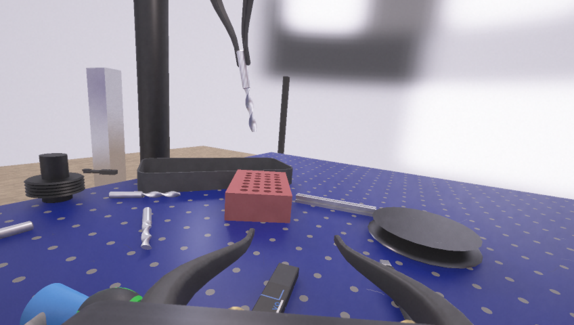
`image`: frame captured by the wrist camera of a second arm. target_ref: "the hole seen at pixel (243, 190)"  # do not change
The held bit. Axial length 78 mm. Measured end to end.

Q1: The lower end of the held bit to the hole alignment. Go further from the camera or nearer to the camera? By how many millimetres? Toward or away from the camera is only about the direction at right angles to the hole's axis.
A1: Hard to tell from this view: probably between 2 mm nearer and 13 mm further. A closer look or another angle would help.
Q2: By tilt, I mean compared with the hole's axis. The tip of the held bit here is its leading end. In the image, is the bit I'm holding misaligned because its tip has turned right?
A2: Yes
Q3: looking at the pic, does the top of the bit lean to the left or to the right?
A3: left
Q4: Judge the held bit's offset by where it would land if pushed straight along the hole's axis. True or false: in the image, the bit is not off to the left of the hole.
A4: True
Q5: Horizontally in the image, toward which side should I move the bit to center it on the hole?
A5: The left.
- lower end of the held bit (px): (254, 131)
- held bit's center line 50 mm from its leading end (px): (245, 81)
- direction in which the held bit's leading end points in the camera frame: [0.13, 0.96, 0.23]
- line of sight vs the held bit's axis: 85°
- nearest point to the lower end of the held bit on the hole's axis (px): (246, 131)
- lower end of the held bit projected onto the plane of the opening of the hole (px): (250, 191)
